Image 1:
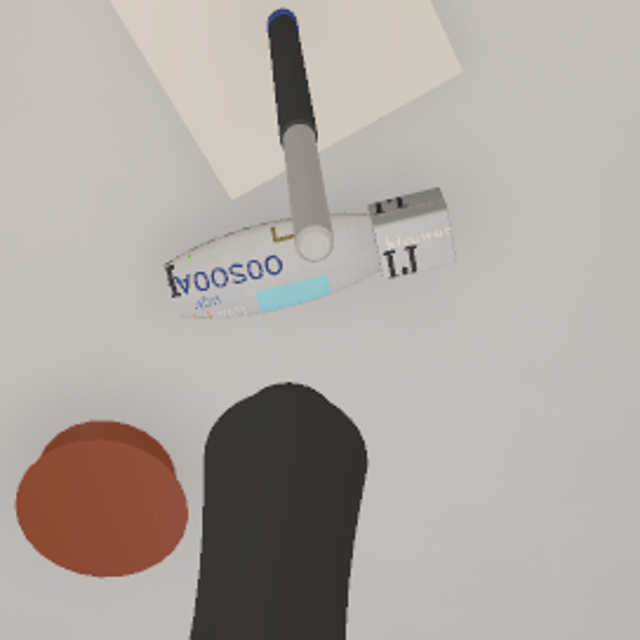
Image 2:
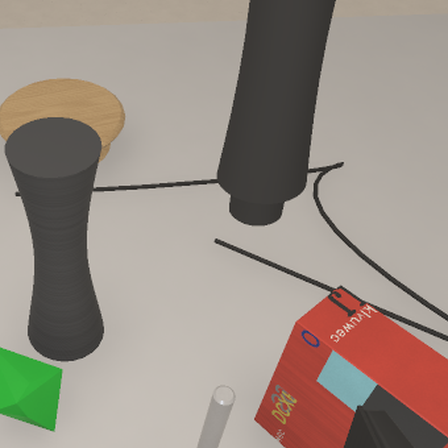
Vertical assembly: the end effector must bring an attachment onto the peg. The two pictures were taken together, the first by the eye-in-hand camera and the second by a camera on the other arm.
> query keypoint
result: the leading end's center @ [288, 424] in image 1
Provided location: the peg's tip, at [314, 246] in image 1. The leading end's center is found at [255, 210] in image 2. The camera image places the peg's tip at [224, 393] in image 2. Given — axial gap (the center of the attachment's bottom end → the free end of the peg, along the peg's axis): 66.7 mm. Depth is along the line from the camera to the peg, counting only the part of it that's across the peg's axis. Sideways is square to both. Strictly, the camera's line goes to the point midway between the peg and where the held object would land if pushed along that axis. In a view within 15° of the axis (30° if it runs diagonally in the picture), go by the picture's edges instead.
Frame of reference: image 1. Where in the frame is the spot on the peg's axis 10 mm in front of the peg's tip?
[318, 271]
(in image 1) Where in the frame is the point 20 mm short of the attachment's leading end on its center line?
[279, 515]
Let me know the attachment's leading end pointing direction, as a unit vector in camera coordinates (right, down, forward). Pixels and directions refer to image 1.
[0.12, -0.53, 0.84]
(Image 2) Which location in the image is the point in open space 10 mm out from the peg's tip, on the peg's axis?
[230, 376]
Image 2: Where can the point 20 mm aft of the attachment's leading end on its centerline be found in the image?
[268, 132]
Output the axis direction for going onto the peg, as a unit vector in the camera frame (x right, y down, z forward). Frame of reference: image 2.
[0.02, 0.63, 0.78]
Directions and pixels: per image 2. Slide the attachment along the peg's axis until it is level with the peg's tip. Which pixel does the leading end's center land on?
[212, 366]
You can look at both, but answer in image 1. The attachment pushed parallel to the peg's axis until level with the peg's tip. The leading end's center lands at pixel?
[271, 210]
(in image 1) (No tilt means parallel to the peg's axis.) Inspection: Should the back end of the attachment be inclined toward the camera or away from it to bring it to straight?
The back end should be inclined 4° away from the camera.
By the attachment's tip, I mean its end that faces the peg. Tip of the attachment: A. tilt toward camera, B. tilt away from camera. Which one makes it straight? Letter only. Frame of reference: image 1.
A
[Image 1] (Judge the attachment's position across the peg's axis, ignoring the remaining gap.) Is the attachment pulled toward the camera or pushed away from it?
pulled
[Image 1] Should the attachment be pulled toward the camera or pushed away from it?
pushed
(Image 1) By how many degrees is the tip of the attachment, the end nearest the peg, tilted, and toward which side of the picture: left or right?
5° to the right
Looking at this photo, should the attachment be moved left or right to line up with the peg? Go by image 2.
It should be moved right.
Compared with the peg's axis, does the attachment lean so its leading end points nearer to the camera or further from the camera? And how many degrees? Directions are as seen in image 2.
4 deg nearer
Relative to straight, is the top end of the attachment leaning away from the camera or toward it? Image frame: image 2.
It leans 4 degrees away from the camera.
